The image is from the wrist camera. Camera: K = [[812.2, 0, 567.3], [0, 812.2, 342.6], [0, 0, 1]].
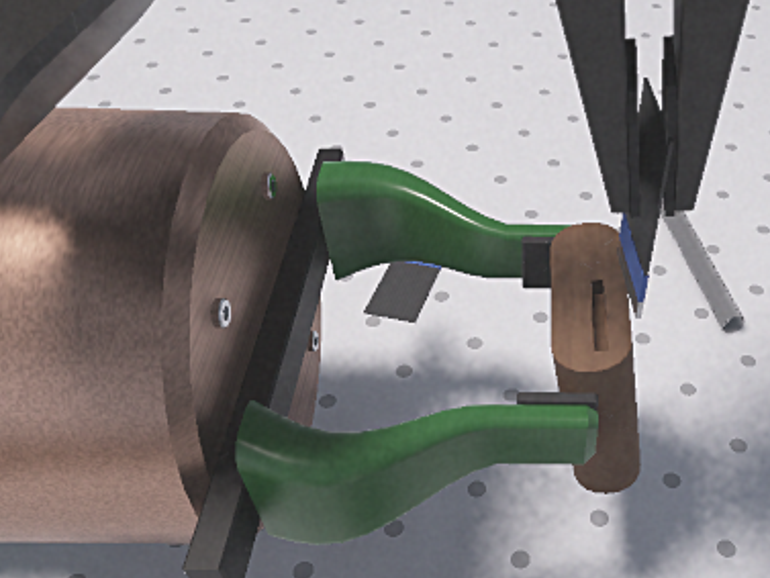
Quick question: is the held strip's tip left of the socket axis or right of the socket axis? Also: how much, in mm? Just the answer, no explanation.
5.8 mm right
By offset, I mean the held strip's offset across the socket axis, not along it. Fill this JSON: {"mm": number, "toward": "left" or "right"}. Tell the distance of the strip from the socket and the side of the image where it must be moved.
{"mm": 5.8, "toward": "left"}
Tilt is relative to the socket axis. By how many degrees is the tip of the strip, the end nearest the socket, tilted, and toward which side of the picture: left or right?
9.8° to the left
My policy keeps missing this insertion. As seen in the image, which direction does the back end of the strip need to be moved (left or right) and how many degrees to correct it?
Left, 9.8 degrees
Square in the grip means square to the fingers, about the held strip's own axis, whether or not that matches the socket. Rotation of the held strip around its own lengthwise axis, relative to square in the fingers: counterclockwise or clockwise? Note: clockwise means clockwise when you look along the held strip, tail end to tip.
Counterclockwise
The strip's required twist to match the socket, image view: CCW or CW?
CW
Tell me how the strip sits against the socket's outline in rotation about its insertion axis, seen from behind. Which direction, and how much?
Counterclockwise, 7.9 degrees
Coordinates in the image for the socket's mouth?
x=598, y=313
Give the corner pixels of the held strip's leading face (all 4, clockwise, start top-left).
x=616, y=252, x=621, y=252, x=641, y=318, x=635, y=318
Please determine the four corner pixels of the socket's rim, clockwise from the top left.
x=591, y=279, x=602, y=278, x=606, y=349, x=594, y=350
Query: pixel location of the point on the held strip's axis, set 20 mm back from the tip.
x=643, y=194
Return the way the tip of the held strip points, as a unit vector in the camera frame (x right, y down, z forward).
[-0.07, 0.67, 0.74]
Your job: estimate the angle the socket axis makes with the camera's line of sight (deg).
43.9
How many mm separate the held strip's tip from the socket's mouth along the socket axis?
6.5 mm
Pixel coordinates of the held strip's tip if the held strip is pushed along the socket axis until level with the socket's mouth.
x=630, y=309
